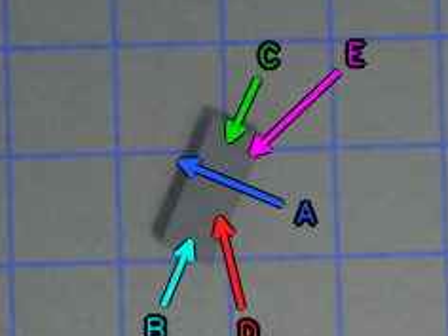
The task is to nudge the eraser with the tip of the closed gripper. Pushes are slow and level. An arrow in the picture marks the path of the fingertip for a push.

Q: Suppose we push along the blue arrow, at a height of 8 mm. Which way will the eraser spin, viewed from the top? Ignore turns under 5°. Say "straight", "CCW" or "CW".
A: CCW

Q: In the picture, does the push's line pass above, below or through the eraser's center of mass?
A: Above it

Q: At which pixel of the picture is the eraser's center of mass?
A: (212, 191)

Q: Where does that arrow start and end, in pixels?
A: From (281, 203) to (180, 162)
